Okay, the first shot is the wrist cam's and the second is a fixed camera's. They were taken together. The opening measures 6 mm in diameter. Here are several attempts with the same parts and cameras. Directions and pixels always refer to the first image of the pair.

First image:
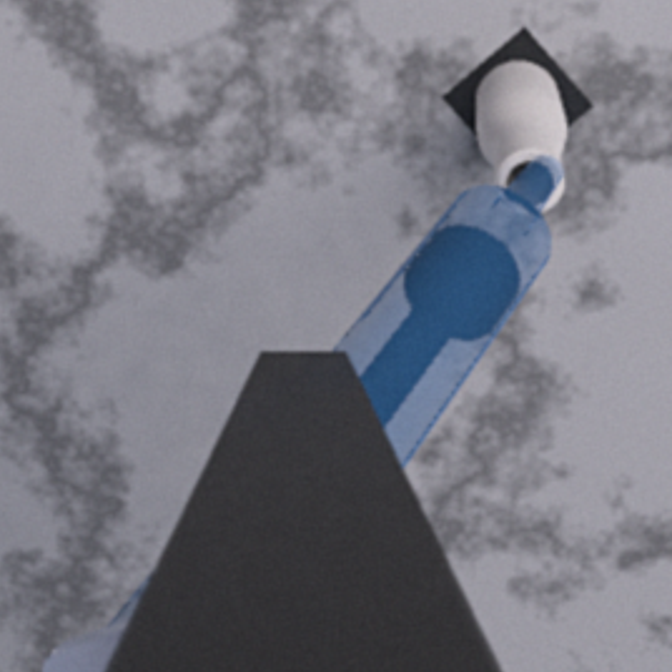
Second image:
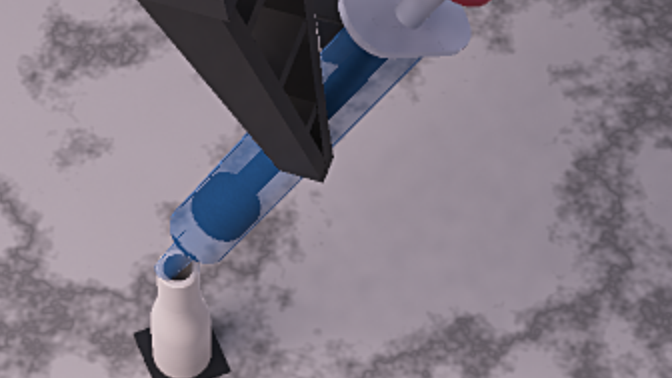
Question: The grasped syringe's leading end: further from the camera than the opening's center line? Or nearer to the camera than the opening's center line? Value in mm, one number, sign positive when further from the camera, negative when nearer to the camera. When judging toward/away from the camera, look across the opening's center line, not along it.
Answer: -2

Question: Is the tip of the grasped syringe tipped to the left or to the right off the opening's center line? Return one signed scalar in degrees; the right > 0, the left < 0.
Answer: 28
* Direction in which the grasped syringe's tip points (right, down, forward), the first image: [0.50, -0.57, 0.65]

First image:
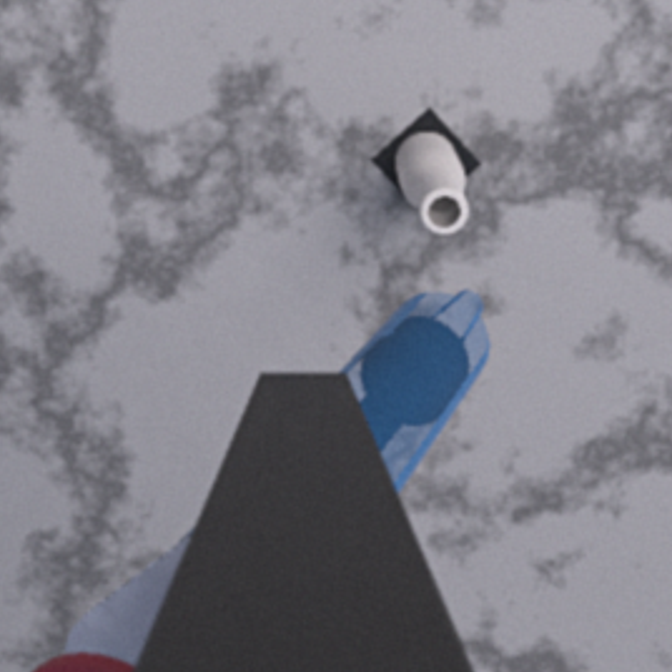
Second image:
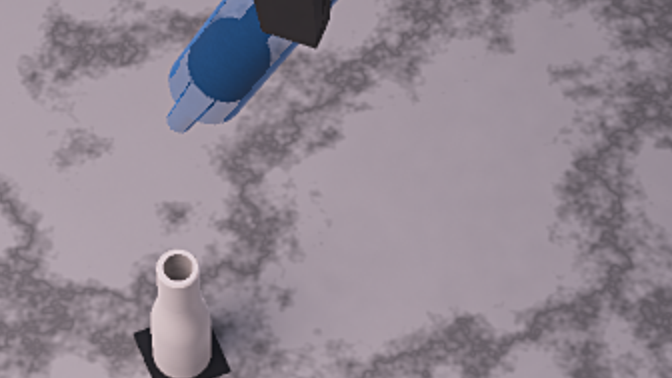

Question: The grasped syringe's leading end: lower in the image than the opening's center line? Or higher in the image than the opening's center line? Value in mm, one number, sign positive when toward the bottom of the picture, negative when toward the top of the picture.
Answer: -4

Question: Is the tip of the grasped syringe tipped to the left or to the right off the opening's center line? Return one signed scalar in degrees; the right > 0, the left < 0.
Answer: 20
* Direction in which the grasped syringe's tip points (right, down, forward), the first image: [0.35, -0.31, 0.88]

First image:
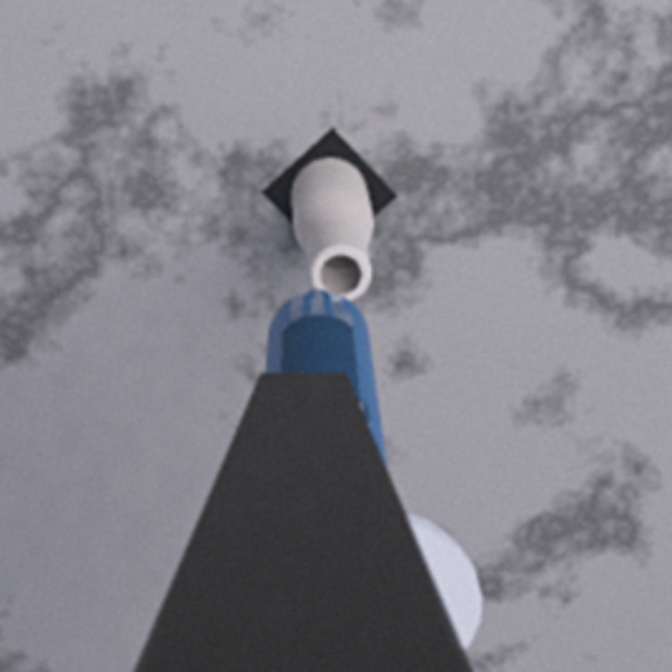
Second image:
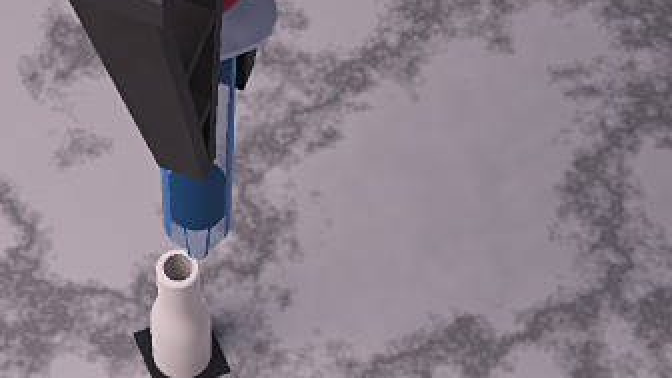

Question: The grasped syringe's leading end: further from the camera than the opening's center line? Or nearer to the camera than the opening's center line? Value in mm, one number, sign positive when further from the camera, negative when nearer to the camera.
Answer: 2

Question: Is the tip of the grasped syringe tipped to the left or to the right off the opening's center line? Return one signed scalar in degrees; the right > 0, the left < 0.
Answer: 1
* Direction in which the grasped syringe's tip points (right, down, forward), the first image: [0.00, -0.31, 0.95]

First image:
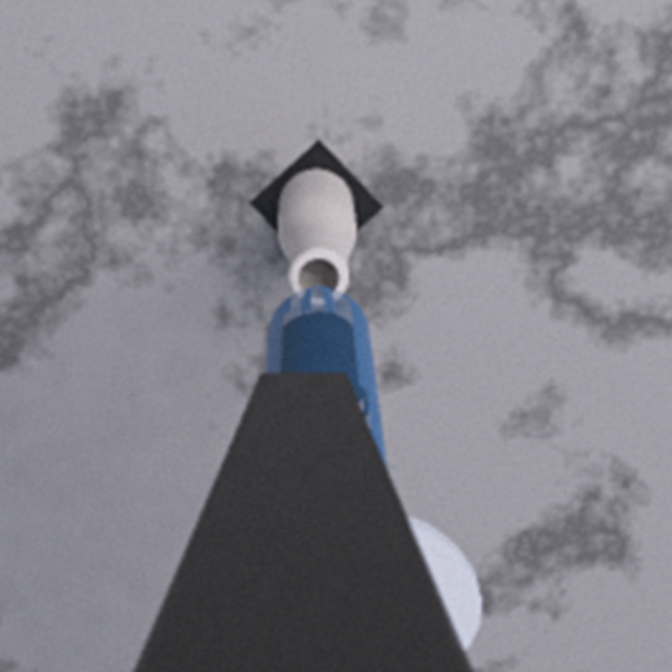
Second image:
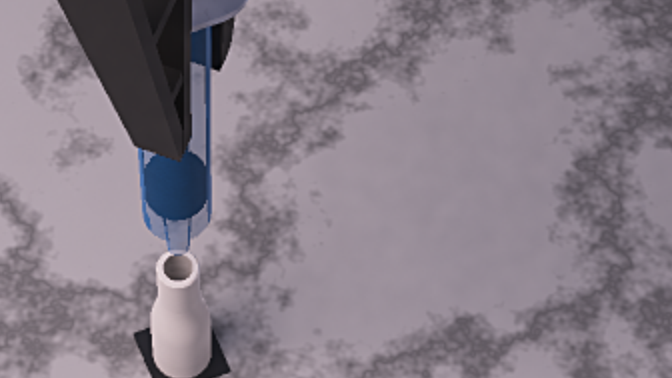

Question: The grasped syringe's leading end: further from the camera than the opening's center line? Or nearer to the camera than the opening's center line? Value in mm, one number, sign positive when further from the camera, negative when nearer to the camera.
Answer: 0

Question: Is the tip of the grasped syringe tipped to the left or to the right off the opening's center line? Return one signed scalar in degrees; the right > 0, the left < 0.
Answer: 0
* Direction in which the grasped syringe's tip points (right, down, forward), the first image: [0.00, -0.32, 0.95]

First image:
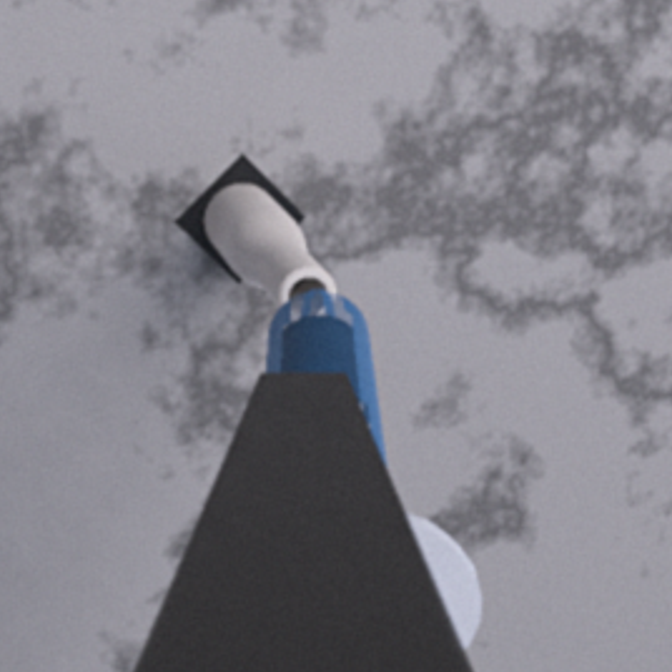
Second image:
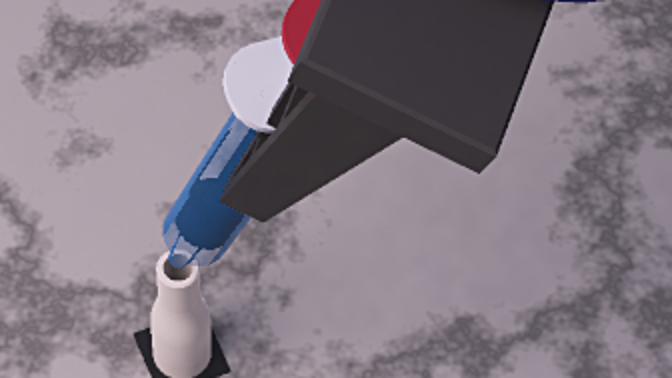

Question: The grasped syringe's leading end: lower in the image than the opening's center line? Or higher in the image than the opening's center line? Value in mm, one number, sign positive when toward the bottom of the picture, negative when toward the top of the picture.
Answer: -2

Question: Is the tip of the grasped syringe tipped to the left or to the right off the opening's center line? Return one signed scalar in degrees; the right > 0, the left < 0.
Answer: 16
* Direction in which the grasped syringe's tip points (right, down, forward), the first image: [0.00, -0.31, 0.95]

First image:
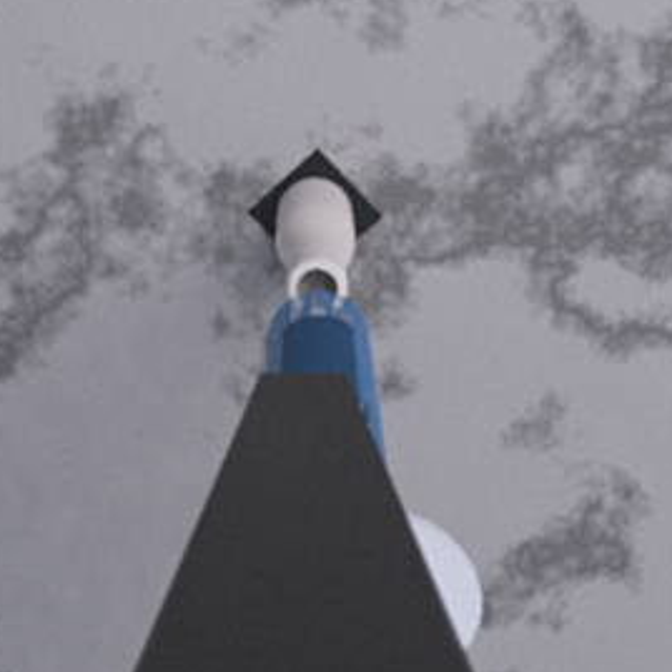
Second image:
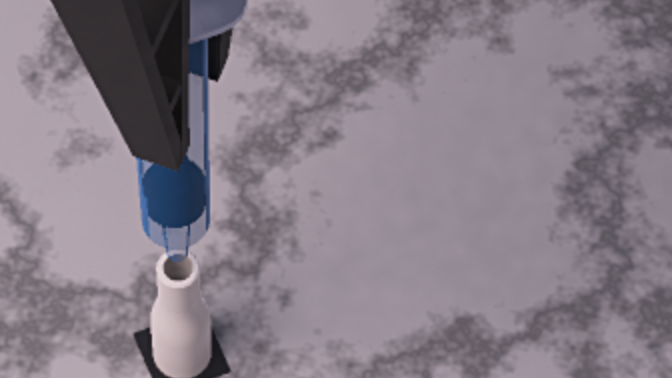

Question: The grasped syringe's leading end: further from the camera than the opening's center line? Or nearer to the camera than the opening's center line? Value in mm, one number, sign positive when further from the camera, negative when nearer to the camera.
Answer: 0

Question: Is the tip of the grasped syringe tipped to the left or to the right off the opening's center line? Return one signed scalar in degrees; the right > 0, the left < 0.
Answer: 0
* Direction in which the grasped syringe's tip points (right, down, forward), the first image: [0.00, -0.31, 0.95]
